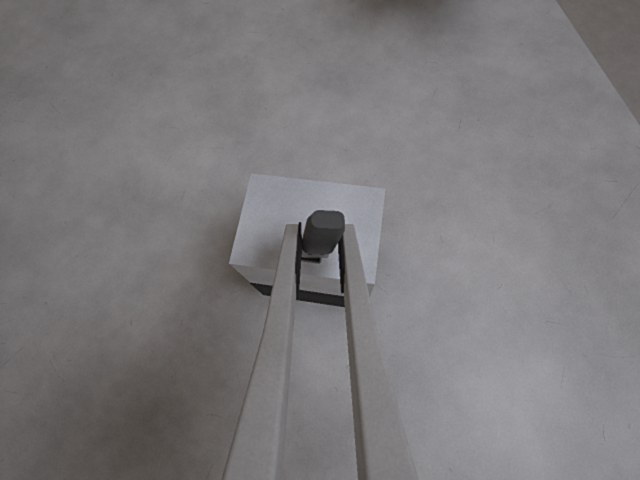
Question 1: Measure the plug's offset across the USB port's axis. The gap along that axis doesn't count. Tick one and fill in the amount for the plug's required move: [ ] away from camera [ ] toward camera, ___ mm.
Away from camera, 1.8 mm
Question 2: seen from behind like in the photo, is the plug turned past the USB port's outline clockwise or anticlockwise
anticlockwise
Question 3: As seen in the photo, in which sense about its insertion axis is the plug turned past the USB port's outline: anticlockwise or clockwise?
anticlockwise
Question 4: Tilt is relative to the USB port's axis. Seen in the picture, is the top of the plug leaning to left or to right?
right
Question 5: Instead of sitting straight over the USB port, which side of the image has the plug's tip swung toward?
Left
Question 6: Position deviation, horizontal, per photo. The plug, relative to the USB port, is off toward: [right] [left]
Right
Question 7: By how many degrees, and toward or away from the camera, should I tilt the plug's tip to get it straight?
4 degrees, toward the camera.
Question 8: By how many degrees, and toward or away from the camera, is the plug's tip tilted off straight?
4 degrees, away from the camera.
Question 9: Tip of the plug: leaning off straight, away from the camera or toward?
Away
